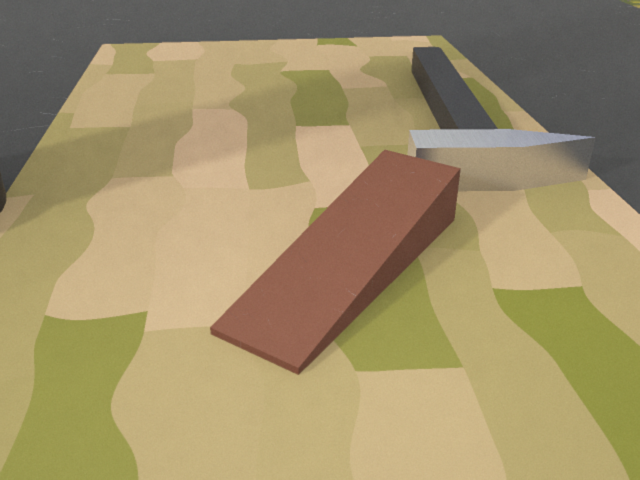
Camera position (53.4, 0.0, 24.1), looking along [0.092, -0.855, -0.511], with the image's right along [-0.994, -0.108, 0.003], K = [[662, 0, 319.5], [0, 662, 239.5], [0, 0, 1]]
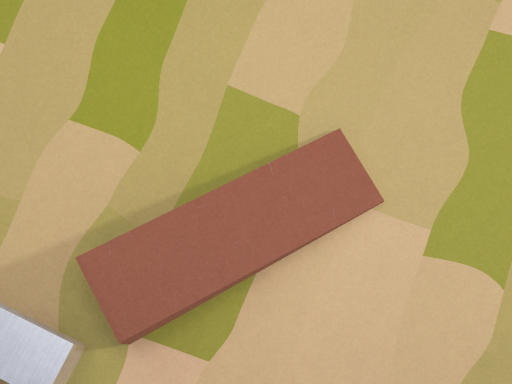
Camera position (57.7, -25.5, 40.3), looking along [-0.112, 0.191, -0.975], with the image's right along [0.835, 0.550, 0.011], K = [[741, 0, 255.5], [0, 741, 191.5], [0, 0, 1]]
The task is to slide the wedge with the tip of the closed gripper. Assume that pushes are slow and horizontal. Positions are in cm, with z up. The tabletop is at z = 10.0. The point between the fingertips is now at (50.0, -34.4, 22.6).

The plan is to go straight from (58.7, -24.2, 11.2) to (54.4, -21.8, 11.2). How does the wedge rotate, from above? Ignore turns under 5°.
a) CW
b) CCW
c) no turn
b
